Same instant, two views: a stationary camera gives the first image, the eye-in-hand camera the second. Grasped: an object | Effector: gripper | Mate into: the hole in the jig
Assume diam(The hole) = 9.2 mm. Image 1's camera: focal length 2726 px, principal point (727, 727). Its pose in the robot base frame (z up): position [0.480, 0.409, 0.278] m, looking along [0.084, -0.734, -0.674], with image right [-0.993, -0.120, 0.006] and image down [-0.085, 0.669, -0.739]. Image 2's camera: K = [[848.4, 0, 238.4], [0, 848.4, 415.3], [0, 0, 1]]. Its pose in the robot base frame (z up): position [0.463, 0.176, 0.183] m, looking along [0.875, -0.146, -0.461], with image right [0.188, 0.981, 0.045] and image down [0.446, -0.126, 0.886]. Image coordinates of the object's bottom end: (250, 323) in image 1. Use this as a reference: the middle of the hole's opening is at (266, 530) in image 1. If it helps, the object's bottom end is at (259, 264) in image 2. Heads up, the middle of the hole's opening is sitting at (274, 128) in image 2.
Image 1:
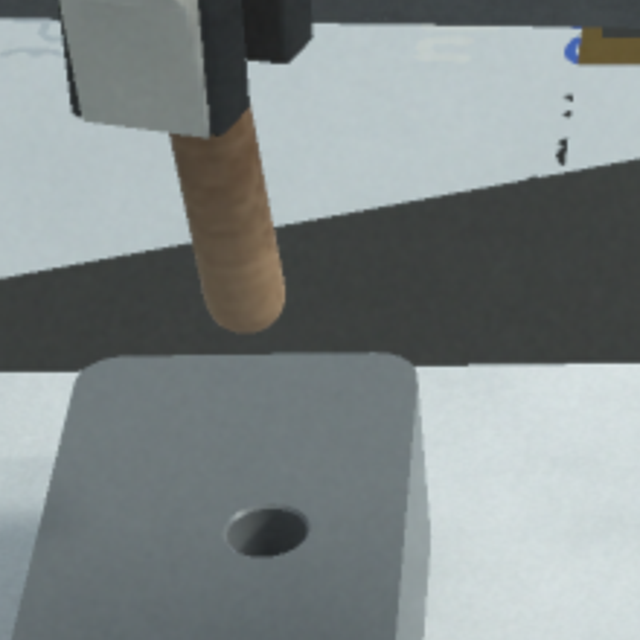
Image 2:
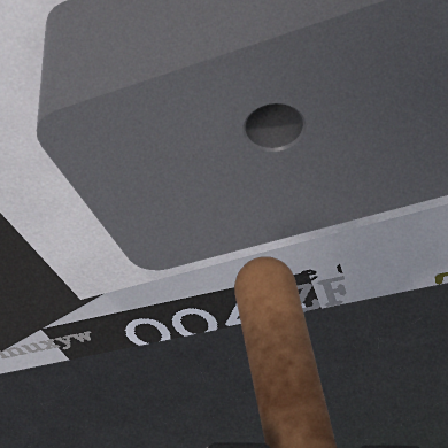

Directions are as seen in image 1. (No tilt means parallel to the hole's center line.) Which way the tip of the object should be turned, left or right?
It should be turned to the left.
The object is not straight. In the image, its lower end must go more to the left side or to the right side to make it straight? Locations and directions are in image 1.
left
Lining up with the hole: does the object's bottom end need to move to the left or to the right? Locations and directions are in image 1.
Left
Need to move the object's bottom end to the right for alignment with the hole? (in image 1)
No
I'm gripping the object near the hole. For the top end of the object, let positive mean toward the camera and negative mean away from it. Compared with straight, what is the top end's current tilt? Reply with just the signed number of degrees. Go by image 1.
6
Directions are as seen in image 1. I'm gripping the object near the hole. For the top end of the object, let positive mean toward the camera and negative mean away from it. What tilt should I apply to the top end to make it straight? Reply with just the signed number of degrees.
-6
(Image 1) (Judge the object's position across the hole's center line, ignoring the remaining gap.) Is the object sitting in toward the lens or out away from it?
out
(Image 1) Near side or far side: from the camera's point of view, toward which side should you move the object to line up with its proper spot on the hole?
Near side
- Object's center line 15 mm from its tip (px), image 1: (229, 215)
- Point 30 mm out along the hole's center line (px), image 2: (287, 282)
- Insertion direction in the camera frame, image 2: [-0.05, -0.89, 0.46]
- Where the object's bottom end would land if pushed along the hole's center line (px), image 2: (250, 131)
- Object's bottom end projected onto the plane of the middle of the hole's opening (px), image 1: (275, 510)
